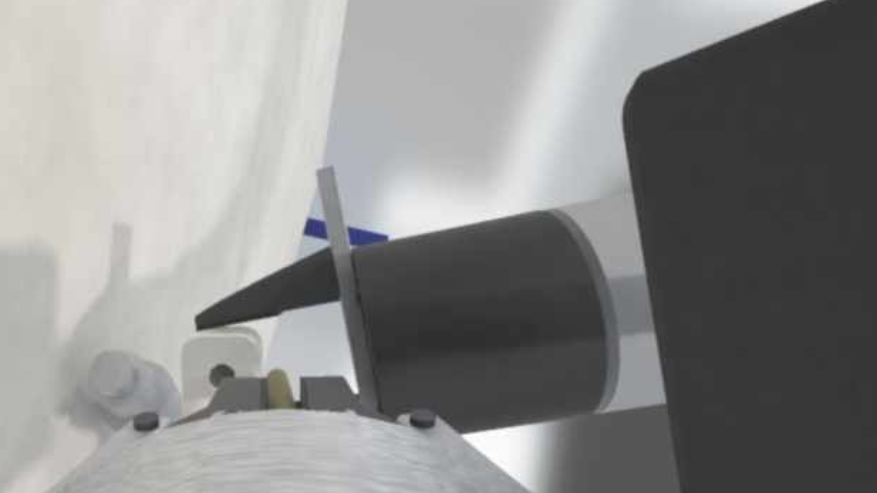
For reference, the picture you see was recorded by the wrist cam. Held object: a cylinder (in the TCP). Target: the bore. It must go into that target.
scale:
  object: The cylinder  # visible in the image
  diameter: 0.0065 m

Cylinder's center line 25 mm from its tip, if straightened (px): (276, 402)
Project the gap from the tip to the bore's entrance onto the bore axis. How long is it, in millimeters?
Hard to tell when looking along the axis: probably 0 to 15 mm. A look from the side would settle it.
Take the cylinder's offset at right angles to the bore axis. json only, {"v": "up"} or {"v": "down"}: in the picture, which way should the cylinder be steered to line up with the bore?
{"v": "down"}
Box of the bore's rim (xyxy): [208, 364, 235, 390]
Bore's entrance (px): (222, 377)
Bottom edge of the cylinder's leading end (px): (277, 391)
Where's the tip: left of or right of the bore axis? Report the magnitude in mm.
Right, 16.6 mm
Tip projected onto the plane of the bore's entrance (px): (277, 374)
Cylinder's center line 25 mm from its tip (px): (280, 402)
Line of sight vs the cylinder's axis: 12°
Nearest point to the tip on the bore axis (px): (218, 383)
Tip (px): (277, 379)
